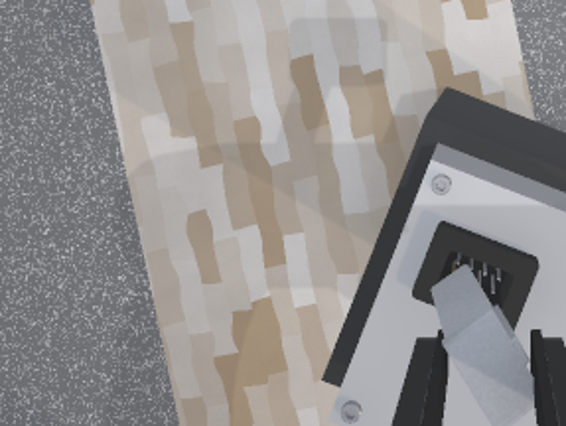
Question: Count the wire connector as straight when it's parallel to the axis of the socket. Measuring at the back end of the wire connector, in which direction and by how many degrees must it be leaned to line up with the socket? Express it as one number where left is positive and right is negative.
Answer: +12°
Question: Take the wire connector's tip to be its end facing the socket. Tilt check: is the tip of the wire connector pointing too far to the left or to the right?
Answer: left
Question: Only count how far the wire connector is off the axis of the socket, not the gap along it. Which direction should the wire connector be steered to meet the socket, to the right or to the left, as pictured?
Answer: It should be steered to the right.
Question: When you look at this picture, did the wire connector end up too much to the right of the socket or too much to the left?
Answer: left
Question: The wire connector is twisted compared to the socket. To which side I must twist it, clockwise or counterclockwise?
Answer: Counterclockwise
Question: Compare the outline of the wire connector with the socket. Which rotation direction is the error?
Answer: Clockwise
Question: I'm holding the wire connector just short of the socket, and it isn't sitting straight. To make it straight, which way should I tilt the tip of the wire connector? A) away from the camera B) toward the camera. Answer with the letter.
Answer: B
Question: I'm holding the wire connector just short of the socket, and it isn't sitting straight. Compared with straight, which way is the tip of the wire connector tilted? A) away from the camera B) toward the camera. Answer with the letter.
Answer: A
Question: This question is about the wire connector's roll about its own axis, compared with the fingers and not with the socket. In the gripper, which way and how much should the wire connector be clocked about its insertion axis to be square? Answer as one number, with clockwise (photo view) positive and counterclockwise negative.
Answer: 31°
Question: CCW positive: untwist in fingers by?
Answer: -31°
